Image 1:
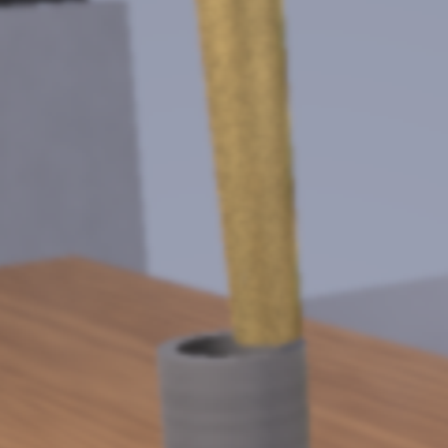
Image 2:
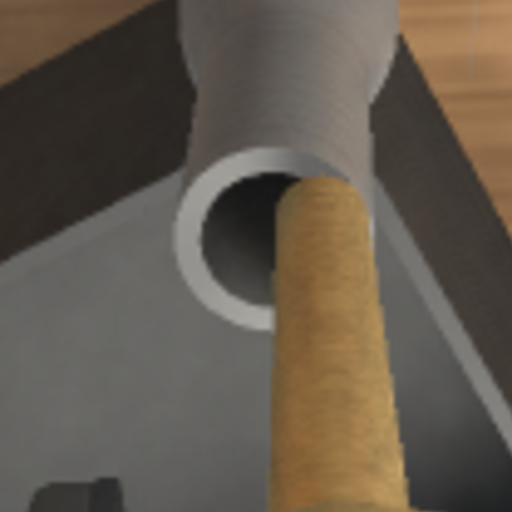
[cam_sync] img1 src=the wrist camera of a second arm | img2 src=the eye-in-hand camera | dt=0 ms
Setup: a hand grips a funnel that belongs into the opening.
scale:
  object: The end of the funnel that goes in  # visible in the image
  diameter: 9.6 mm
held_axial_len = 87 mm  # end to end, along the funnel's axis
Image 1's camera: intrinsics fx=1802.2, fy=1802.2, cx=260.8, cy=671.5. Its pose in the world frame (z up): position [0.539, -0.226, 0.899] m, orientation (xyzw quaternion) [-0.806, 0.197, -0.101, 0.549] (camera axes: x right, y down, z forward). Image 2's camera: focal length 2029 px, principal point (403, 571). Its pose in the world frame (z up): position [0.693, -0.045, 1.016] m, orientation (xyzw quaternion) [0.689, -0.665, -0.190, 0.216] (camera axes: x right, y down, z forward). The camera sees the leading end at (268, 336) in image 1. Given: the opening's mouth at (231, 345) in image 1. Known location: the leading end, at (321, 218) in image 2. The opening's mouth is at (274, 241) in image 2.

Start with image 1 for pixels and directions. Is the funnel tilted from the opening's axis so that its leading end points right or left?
right
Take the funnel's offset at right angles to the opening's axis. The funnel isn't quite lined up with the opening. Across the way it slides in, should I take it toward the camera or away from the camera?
away
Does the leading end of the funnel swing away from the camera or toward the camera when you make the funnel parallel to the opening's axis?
toward
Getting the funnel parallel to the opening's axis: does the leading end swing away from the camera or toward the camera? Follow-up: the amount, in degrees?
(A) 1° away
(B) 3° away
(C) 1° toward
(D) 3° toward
D
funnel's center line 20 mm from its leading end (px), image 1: (252, 152)
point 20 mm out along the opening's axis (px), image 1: (220, 162)
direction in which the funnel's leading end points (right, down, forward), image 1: [0.09, 0.90, 0.43]
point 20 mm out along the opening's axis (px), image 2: (266, 349)
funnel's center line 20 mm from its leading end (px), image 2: (328, 338)
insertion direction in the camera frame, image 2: [-0.03, -0.55, 0.83]
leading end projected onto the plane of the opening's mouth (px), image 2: (321, 211)
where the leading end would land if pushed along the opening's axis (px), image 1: (269, 347)
